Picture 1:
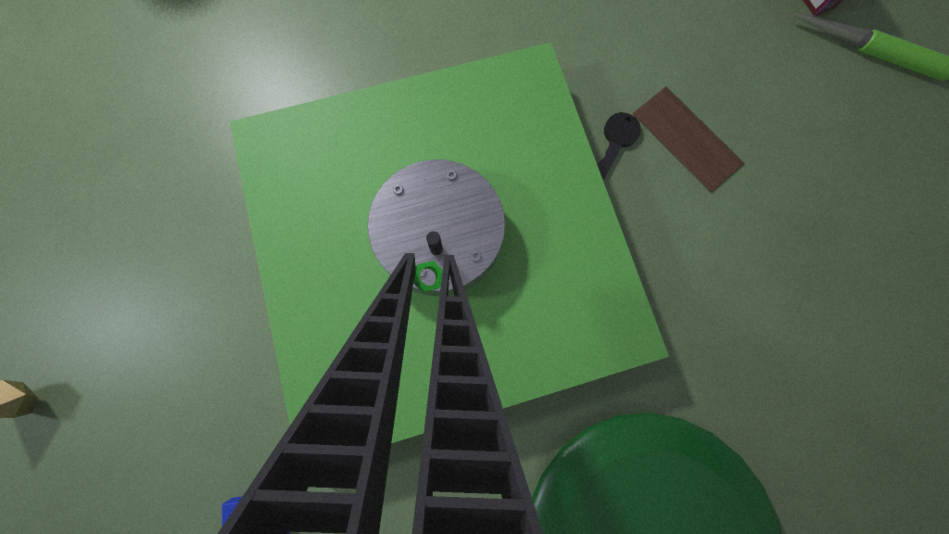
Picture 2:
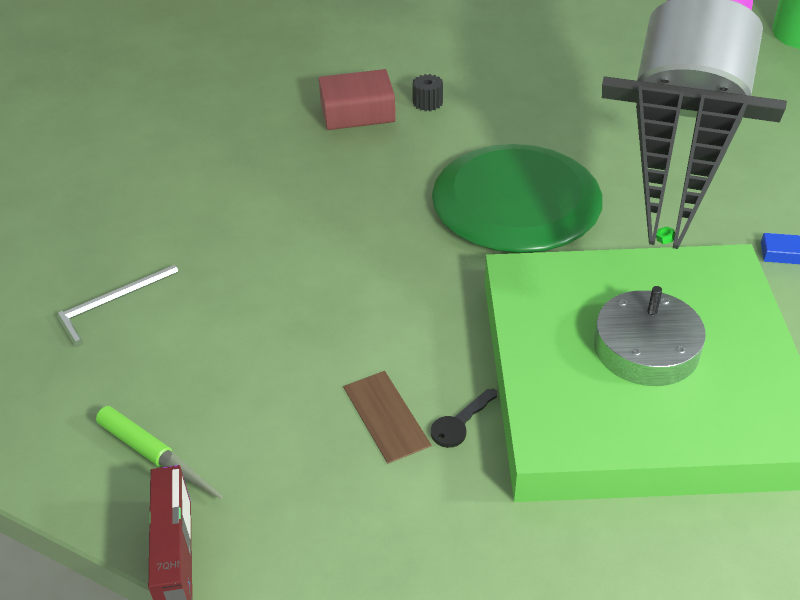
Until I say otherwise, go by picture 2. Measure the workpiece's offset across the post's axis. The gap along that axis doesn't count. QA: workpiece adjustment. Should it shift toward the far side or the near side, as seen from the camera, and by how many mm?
Near side, 20.6 mm
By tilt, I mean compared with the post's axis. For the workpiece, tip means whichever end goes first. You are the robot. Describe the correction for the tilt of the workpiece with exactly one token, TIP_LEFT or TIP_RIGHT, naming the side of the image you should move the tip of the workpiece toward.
TIP_LEFT
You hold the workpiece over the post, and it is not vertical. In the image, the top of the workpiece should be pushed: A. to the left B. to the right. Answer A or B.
B
